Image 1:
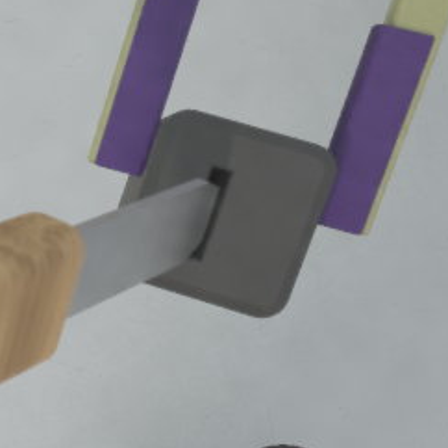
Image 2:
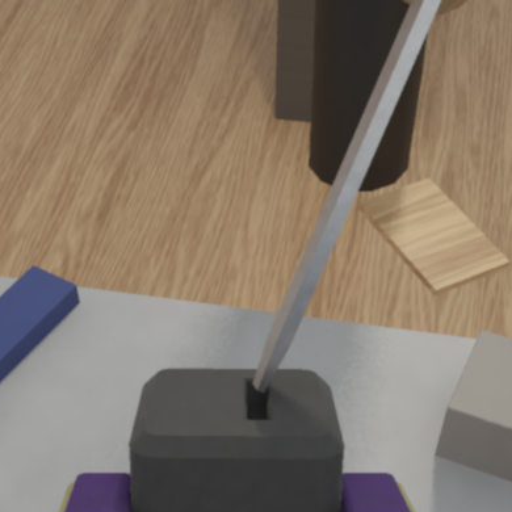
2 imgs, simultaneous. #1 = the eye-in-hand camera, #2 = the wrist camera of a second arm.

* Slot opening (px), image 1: [206, 213]
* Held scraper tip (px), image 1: [207, 213]
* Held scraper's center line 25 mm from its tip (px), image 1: [149, 238]
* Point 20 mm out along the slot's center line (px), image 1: [216, 218]
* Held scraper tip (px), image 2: [258, 387]
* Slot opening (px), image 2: [258, 397]
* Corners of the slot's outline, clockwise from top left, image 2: [246, 378], [268, 378], [271, 418], [246, 418]
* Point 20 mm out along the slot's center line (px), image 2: [260, 272]
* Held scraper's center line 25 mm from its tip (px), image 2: [323, 237]
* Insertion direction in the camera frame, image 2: [0.00, 0.90, 0.44]
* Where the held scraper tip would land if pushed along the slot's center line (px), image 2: [257, 398]
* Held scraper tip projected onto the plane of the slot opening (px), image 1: [207, 213]

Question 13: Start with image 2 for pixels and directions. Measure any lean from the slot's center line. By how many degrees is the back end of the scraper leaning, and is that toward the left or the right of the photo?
22°, toward the right.

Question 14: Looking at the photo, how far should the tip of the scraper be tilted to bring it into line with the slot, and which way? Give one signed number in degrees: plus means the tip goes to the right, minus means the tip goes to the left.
22°

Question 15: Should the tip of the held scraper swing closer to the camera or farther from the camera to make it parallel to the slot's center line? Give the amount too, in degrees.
17° farther

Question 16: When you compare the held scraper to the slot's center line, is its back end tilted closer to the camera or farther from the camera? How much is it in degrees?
17° farther
